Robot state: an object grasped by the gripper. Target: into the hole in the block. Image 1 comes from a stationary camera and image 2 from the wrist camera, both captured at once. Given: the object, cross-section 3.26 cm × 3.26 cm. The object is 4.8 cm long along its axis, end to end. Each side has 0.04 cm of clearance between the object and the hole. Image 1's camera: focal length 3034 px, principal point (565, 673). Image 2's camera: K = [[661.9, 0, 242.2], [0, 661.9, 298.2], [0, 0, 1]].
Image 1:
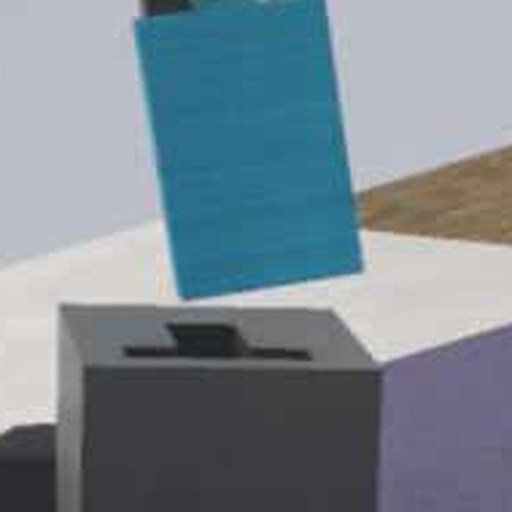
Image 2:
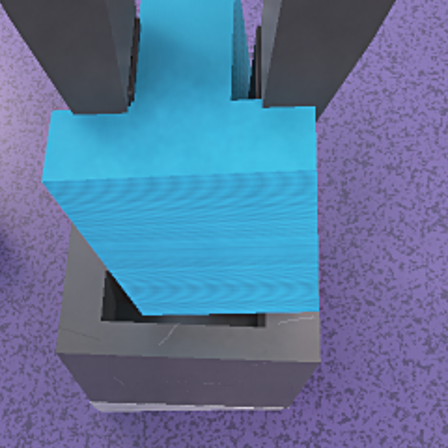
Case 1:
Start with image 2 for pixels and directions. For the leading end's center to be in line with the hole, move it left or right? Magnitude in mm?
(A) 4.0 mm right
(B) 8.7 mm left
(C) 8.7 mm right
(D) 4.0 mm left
B

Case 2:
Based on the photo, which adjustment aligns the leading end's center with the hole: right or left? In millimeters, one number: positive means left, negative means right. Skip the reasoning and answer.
8.7

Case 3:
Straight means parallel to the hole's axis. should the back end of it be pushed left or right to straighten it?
right

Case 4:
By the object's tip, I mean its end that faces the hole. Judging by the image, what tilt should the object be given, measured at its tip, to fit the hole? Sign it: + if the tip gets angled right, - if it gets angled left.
-10.4°

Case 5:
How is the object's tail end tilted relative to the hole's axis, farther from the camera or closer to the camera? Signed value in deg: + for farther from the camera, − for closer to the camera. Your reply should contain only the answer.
0.3

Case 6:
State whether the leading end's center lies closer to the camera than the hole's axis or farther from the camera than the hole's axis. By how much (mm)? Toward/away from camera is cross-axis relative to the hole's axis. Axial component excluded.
Closer, 2.2 mm

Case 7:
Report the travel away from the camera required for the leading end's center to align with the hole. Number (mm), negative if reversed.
2.2
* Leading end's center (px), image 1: (261, 272)
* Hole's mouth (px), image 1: (210, 341)
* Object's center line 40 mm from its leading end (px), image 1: (227, 49)
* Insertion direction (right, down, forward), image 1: [-0.06, 0.95, 0.29]
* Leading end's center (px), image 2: (231, 233)
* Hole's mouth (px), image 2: (187, 249)
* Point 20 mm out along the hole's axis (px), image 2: (187, 204)
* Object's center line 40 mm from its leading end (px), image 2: (194, 103)
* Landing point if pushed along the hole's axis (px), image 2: (228, 261)
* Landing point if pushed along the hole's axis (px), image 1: (259, 344)

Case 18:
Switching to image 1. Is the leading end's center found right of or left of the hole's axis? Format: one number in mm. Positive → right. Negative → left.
8.9

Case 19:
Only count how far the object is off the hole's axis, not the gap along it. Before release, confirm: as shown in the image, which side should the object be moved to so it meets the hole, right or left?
Left
